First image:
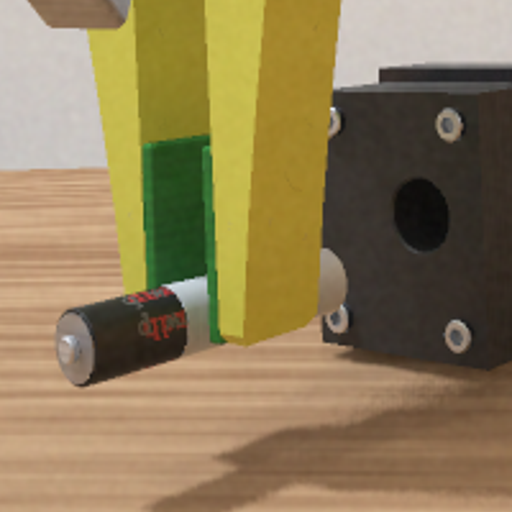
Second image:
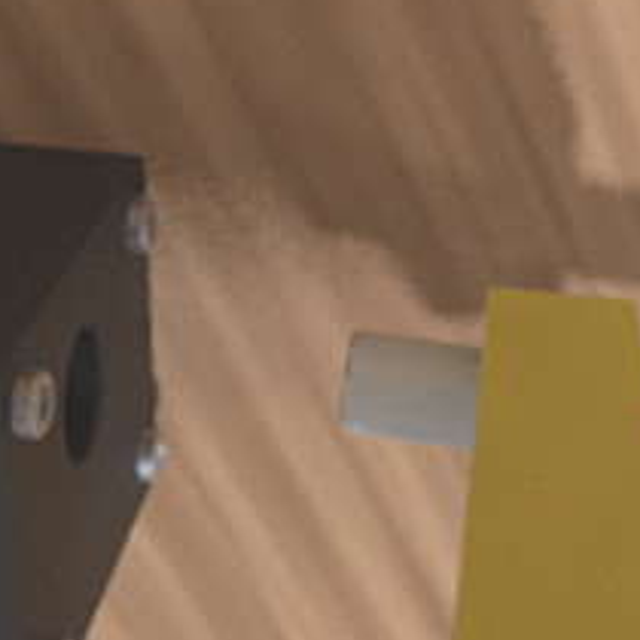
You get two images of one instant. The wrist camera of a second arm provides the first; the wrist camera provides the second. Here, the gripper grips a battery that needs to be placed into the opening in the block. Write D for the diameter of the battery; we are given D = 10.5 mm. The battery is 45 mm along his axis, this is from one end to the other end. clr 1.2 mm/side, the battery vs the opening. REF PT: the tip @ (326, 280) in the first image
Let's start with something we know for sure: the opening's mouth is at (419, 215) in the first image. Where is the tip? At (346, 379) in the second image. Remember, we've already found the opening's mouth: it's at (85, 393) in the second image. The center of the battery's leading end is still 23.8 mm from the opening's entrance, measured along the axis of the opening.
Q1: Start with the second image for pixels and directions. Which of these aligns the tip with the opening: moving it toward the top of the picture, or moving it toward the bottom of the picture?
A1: down
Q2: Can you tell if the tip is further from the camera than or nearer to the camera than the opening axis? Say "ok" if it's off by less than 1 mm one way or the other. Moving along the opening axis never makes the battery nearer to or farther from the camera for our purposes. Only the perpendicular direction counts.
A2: further
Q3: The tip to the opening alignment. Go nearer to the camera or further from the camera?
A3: nearer
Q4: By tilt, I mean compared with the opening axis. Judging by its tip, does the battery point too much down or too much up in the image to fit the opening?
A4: up
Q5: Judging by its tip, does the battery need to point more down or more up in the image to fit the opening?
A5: down
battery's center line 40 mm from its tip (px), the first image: (101, 341)
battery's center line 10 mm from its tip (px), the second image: (446, 394)
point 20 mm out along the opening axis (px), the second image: (297, 411)
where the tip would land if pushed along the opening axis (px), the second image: (102, 358)
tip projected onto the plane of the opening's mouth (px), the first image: (422, 251)
